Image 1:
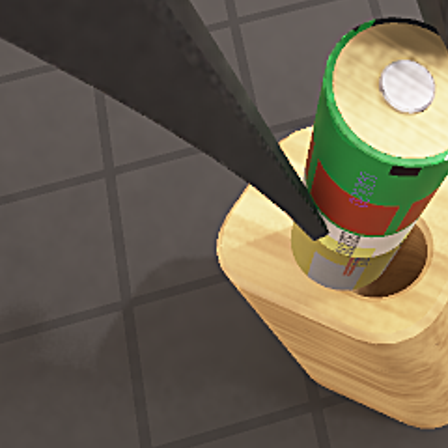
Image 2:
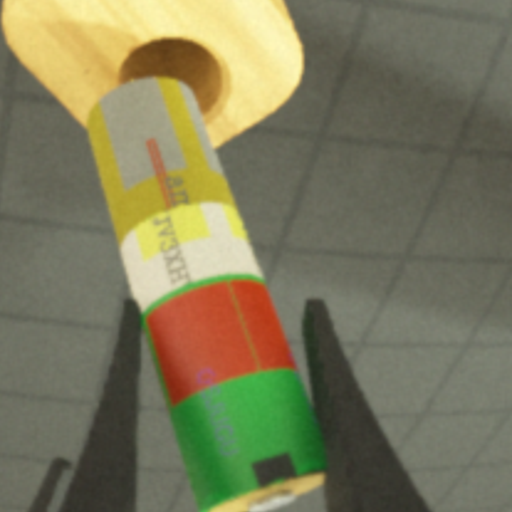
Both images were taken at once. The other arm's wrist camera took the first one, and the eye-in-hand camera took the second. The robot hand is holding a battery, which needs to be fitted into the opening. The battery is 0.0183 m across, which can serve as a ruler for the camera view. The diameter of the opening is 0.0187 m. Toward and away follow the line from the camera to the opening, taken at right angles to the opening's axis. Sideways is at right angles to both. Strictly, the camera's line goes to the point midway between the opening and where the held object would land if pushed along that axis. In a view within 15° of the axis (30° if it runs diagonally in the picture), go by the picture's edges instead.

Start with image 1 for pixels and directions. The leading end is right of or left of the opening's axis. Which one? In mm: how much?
left, 5 mm

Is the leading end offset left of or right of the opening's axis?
left

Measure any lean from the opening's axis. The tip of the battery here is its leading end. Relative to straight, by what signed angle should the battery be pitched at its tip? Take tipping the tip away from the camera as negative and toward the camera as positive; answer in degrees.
+19°

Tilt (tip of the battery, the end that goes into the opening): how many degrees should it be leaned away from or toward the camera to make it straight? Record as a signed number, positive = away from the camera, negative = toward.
-19°

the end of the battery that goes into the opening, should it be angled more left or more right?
right

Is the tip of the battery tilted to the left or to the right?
The tip is tilted to the left.
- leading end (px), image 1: (342, 242)
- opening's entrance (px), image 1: (378, 250)
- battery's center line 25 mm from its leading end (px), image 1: (360, 199)
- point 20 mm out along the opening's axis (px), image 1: (355, 197)
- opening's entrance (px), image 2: (170, 87)
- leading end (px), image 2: (140, 111)
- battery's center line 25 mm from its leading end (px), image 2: (182, 242)
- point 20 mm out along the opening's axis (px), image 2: (178, 157)
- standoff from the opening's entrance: 8 mm
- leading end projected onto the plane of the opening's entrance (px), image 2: (139, 86)
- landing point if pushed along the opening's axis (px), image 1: (351, 261)

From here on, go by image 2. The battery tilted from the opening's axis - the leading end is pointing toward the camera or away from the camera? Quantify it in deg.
toward, 20 degrees

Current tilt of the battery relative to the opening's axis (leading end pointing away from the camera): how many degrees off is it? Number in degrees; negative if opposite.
-20
